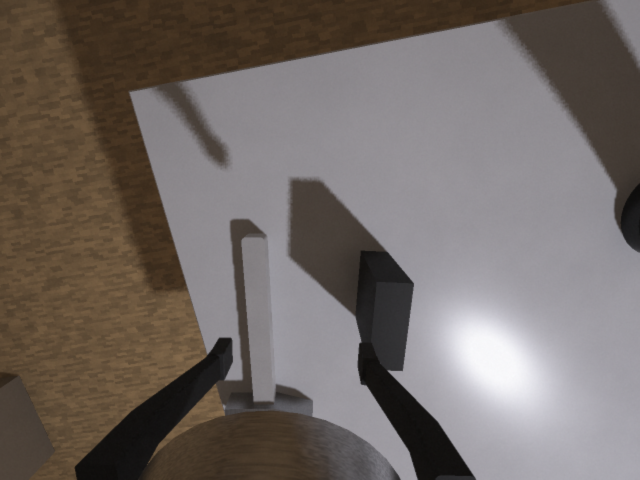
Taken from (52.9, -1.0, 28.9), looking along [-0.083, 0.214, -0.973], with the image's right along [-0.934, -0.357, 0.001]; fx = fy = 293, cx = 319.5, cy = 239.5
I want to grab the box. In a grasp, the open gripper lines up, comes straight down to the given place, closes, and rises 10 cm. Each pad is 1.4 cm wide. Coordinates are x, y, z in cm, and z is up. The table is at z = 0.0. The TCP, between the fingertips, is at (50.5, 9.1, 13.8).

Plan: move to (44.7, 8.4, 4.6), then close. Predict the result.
It's held firmly, and lifts cleanly.

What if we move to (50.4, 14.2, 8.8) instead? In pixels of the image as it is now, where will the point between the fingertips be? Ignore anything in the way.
(280, 368)

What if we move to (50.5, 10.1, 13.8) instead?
(290, 365)

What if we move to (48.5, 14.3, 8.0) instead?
(302, 369)

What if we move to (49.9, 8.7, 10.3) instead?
(310, 320)
